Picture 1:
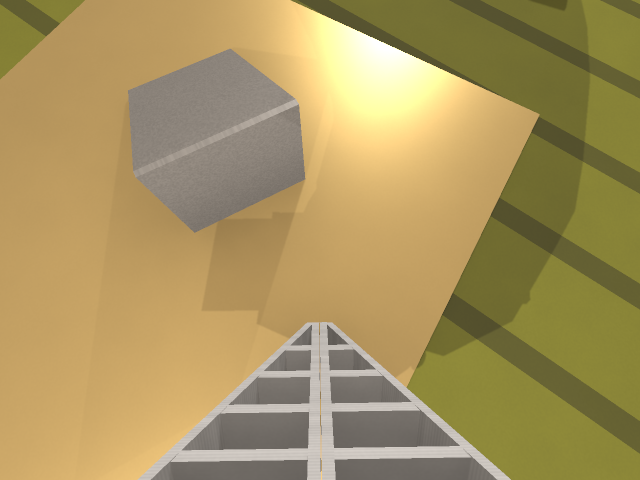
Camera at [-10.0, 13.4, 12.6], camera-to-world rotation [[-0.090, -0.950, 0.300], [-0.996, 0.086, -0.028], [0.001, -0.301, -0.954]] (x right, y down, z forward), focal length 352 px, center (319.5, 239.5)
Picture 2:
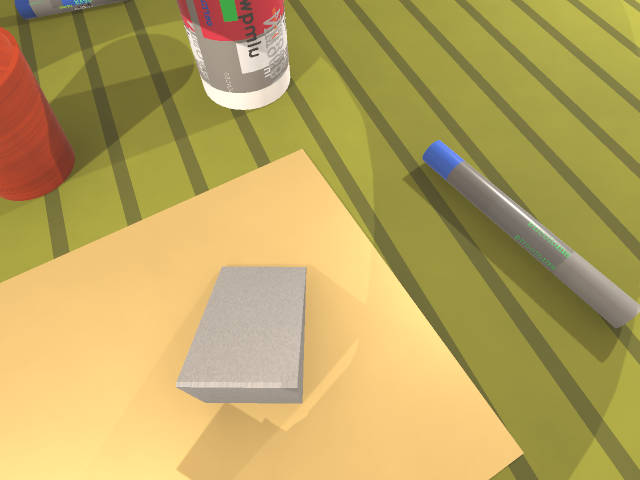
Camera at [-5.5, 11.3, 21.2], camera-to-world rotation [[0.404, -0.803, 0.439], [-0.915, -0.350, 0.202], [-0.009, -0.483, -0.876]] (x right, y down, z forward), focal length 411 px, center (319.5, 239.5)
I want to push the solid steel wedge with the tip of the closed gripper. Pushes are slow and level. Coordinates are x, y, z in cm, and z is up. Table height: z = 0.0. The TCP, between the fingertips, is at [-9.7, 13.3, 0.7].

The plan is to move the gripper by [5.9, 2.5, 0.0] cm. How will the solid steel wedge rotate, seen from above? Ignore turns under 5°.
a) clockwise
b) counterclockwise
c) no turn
c

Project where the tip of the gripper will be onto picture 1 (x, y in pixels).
[239, 184]

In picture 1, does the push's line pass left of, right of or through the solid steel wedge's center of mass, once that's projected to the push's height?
Through it

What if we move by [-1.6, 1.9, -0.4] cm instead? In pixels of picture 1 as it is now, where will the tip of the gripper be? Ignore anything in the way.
[265, 398]

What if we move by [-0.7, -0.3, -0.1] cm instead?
[331, 362]
